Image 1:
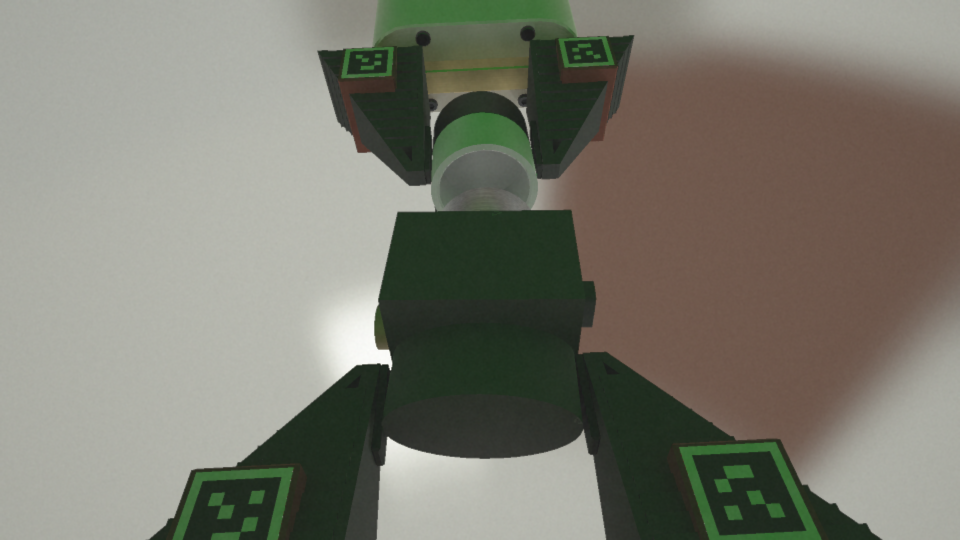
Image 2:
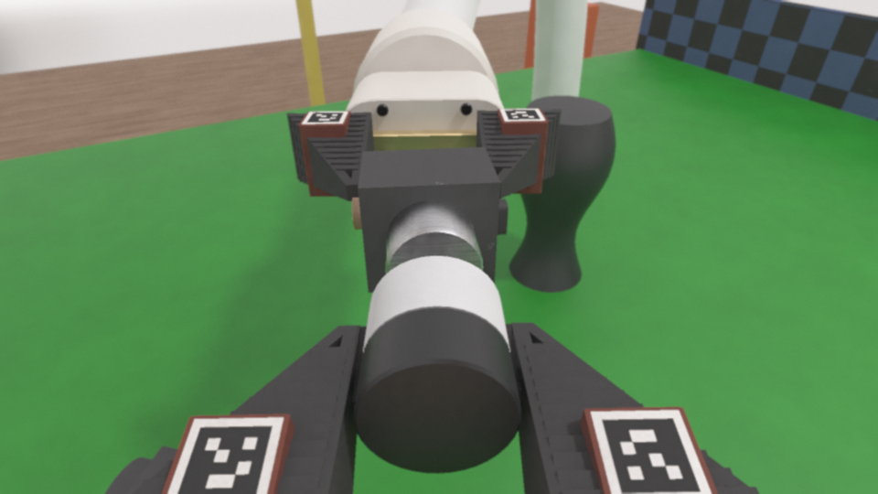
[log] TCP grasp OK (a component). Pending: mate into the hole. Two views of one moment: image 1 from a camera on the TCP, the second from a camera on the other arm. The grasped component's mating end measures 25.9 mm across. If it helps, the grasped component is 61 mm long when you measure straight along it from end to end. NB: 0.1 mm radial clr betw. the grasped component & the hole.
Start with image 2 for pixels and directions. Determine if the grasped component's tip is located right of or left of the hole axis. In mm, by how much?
Left, 0.1 mm
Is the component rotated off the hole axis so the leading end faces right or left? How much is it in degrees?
Right, 3.7 deg
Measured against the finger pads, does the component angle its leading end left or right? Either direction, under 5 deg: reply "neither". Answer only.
neither
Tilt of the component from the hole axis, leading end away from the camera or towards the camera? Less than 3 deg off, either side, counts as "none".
none
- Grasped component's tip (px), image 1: (487, 225)
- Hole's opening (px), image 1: (484, 191)
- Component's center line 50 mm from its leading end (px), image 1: (483, 379)
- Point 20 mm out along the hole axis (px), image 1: (488, 235)
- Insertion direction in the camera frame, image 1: [-0.04, -0.68, 0.73]
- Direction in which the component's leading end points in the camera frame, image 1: [0.03, -0.68, 0.74]
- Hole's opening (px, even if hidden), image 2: (435, 310)
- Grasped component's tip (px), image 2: (435, 272)
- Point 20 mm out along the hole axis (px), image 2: (435, 264)
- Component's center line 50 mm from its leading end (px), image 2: (424, 191)
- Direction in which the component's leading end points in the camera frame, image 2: [0.08, 0.52, -0.85]
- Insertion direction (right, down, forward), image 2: [0.02, 0.52, -0.85]
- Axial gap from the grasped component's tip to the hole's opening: 16.0 mm
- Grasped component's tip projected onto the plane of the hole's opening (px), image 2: (435, 311)
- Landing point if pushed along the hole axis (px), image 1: (484, 191)
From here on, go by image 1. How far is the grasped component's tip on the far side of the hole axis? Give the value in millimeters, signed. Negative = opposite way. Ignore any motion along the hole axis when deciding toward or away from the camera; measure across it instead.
0.0
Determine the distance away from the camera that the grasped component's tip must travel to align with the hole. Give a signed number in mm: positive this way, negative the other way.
0.0
